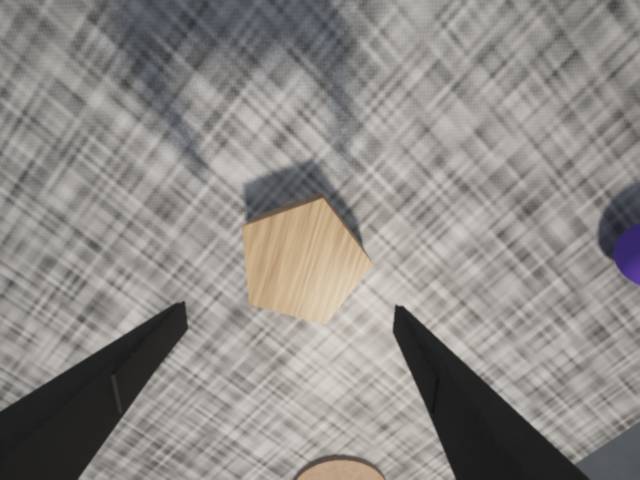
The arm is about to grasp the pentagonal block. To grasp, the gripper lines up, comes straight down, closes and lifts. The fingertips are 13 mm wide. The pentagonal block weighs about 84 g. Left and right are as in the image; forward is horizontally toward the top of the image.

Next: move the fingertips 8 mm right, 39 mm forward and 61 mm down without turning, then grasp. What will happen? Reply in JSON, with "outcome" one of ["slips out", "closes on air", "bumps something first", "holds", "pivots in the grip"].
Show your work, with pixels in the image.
Open fingertips: (239, 202) and (383, 204)
Their height above the table: 24 mm
Way in: clear.
The fingers overlap it by 10 mm from their tips.
They meet a corner or a slope.
That's too steep for friction to hold.
Answer: {"outcome": "slips out"}

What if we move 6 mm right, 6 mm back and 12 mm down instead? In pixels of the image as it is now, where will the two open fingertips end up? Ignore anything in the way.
(214, 313) and (399, 315)

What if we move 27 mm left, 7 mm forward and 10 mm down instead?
(132, 289) and (327, 292)
